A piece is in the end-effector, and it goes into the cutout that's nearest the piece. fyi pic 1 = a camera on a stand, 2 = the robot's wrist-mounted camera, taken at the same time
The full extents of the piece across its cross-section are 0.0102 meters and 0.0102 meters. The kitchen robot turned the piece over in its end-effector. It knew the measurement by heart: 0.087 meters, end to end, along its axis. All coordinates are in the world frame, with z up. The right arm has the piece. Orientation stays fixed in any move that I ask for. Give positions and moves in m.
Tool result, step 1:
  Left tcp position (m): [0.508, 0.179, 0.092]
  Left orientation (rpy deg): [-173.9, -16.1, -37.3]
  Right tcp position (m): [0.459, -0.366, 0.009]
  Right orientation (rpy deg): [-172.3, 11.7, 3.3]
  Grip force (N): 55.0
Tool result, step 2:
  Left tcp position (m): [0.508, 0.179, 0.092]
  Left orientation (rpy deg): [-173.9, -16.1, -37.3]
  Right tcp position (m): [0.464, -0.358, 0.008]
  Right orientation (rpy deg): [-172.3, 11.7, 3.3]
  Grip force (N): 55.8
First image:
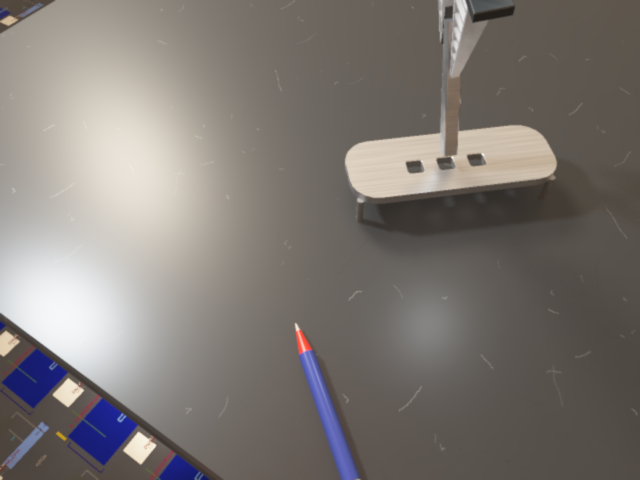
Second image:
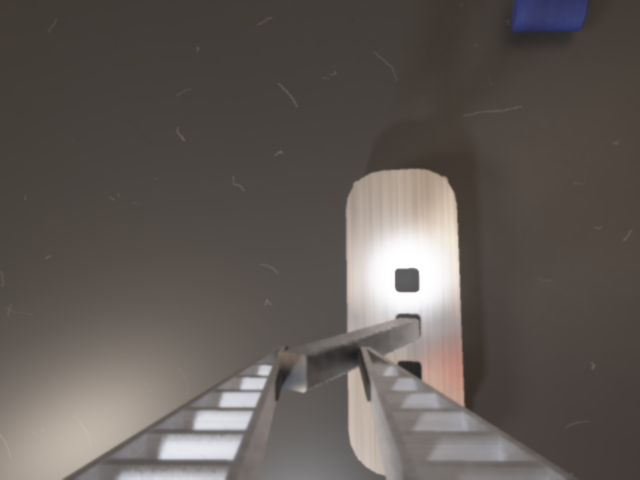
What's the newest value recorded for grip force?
55.8 N
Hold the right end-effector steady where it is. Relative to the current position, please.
[0.000, 0.000, 0.000]
